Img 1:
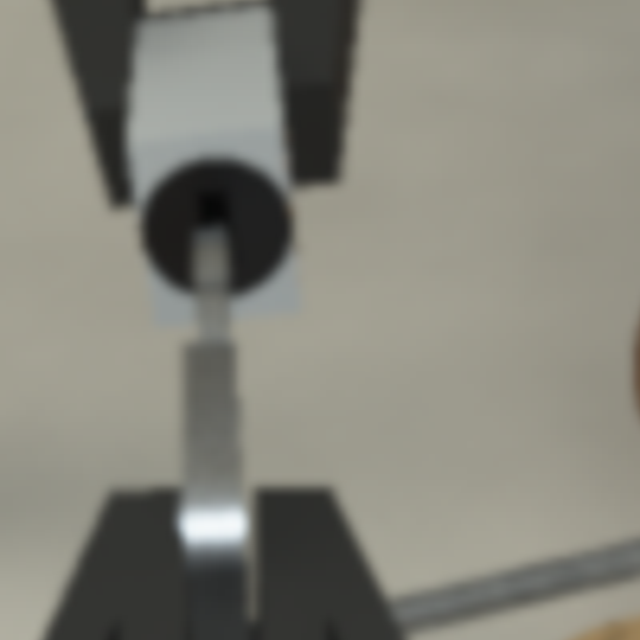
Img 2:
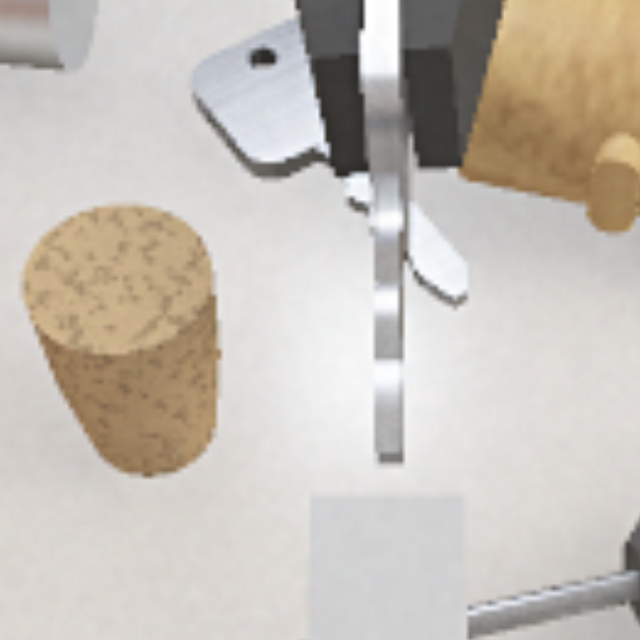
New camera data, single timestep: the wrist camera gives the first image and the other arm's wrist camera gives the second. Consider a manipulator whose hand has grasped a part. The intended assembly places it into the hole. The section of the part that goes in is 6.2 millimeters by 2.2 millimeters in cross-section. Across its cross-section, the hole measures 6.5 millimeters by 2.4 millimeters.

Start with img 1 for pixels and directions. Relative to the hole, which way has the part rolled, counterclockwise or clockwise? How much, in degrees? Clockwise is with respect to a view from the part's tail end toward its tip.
clockwise, 4°
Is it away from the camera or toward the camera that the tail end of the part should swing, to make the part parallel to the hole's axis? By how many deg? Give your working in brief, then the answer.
Tip at (211, 240)
30 mm back along its center line: (217, 462)
If it were straight, that would be at (212, 431)
The difference has a component of 32.1 px away from the camera
At about 13.88 px/mm, that's 32.1 / 13.88 = 2.3 mm
Its tail end leans asin(2.3 / 30) = 4° that way, so its tip points toward the camera
Final answer: toward, 4°
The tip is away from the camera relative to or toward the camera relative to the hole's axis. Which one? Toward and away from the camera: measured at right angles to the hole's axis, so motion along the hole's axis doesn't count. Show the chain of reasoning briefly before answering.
Img 1: tip at (211, 240), hole at (216, 229)
Img 2: tip at (389, 458), hole at (387, 542)
Let g be the gap along the axis, d the offset away from img 1's camera, and s the offset to the right in img 1
s ≈ -0.4 mm
In img 1 it looks 0.8 mm out along the axis: 0.39 g + 0.92 d = 0.8
In img 2 it looks 6.9 mm out along the axis: 0.88 g - 0.47 d - 0.05 s = 6.9
Solving: g = 6.8 mm, d = -2.0 mm
Final answer: toward
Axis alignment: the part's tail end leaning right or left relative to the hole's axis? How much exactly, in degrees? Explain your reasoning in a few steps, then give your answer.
Tip at (211, 240)
30 mm back along its center line: (217, 462)
If it were straight, that would be at (212, 431)
The difference has a component of 4.4 px right
At about 15.88 px/mm, that's 4.4 / 15.88 = 0.3 mm
Its tail end leans asin(0.3 / 30) = 1° that way, so its tip points left
Final answer: right, 1°
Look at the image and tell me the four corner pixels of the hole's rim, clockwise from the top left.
(196, 193), (226, 189), (236, 264), (206, 268)
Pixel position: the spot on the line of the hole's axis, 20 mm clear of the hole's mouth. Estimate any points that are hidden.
(217, 342)
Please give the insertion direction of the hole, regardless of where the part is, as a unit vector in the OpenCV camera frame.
[0.01, -0.48, 0.88]
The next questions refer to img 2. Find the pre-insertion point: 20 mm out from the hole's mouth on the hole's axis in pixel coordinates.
(387, 338)
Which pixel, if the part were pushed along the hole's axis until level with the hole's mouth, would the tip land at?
(389, 530)
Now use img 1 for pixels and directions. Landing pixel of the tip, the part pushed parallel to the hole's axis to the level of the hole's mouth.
(211, 205)
